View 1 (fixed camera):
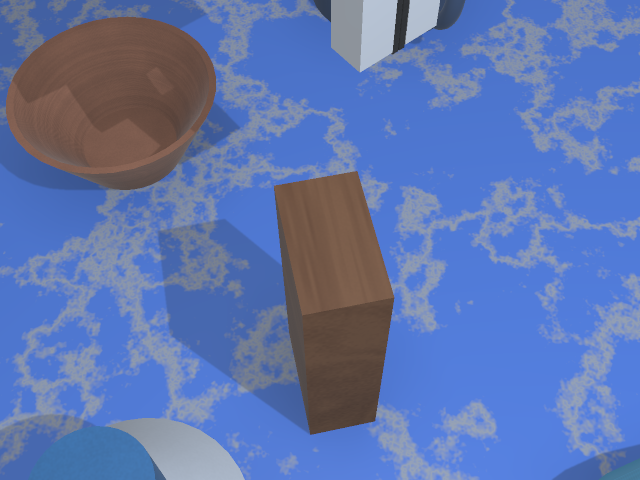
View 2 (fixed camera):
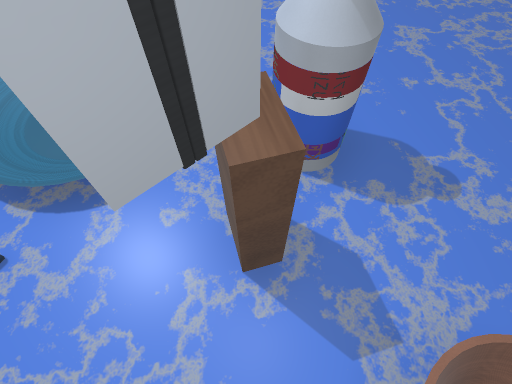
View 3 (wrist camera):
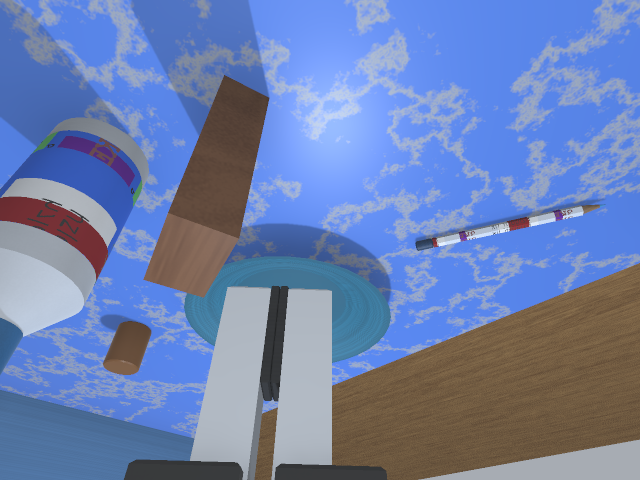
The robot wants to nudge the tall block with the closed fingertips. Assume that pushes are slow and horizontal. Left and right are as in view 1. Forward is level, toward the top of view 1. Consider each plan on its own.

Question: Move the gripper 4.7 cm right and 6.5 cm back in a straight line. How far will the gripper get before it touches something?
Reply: All the way

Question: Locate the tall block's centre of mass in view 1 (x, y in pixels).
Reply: (331, 318)

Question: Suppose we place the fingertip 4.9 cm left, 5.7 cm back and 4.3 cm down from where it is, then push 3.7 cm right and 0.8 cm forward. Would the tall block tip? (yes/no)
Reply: yes
